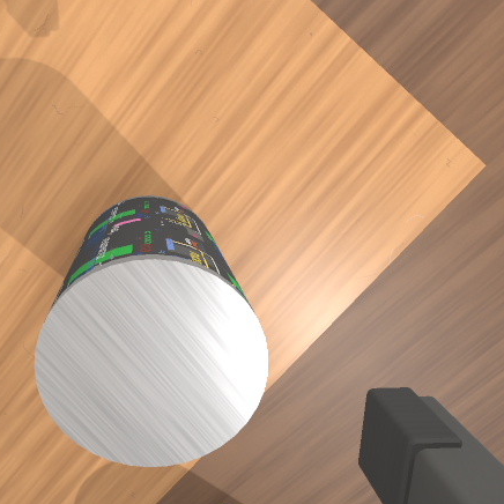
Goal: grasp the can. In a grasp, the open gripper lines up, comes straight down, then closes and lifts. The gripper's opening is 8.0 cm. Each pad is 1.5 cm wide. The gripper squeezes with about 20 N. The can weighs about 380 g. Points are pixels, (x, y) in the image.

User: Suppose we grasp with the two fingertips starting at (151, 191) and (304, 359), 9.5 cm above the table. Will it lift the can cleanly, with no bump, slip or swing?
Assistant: No
